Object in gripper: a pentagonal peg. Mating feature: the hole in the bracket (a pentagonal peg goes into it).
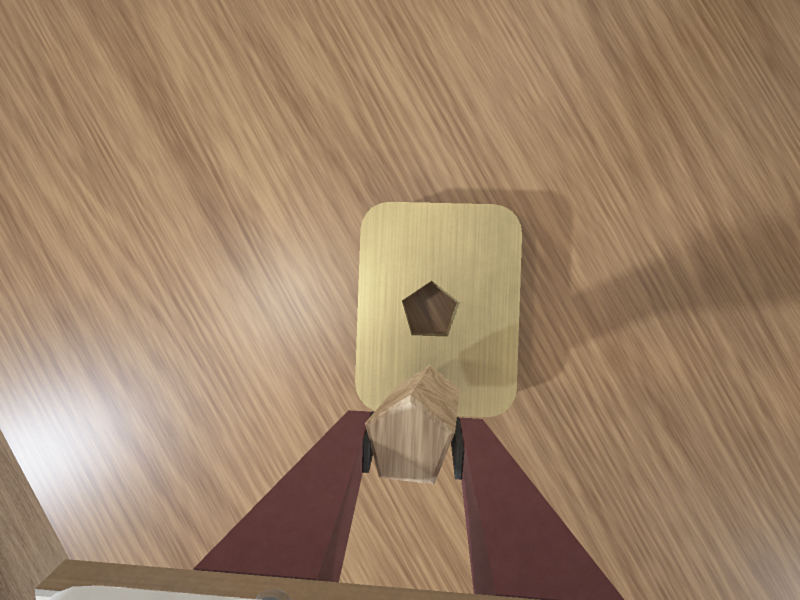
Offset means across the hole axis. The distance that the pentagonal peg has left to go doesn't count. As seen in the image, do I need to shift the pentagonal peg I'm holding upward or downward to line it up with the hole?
upward
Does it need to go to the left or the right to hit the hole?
right
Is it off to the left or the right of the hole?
left
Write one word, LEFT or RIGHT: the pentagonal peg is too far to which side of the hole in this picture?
LEFT
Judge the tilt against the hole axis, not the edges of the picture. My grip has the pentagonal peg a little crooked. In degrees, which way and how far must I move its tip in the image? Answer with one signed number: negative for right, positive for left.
7°
